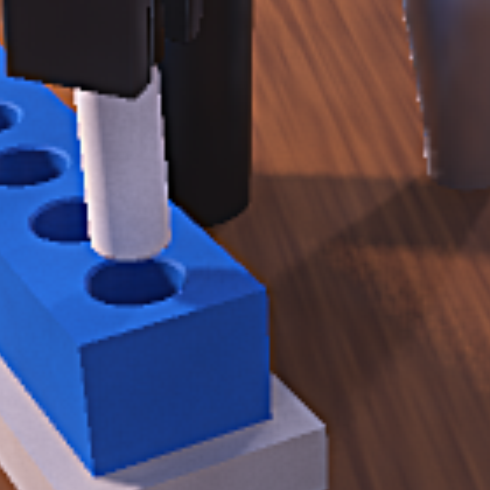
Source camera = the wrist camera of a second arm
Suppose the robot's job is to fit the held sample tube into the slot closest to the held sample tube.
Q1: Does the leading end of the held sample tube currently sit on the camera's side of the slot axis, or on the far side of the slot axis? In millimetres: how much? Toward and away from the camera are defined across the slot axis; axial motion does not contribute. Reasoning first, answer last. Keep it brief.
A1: Tip at (131, 244), slot at (135, 279)
Gap along the axis ≈ 6.0 mm
Pushed straight in, it lands at (134, 276)
Its miss has a component of 3.3 px away from the camera
Scale that way ≈ 3.03 px/mm
Offset = 3.3 / 3.03 = 1.1 mm
Final answer: 1.1 mm to the far side
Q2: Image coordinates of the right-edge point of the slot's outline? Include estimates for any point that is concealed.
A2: (183, 275)
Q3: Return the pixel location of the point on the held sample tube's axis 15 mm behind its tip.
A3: (123, 160)
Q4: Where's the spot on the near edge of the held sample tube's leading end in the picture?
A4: (133, 261)
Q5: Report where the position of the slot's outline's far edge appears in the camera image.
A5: (133, 255)
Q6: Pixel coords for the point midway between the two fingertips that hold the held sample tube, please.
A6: (105, 51)
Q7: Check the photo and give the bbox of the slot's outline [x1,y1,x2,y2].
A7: [86, 255, 183, 304]
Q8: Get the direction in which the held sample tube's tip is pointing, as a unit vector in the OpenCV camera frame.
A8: [0.04, 0.83, 0.56]
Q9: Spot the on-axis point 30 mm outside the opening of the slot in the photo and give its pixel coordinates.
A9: (119, 110)
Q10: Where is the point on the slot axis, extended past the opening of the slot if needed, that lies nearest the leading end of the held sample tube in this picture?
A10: (132, 247)
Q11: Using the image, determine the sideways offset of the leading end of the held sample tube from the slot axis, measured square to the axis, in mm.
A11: 1.1
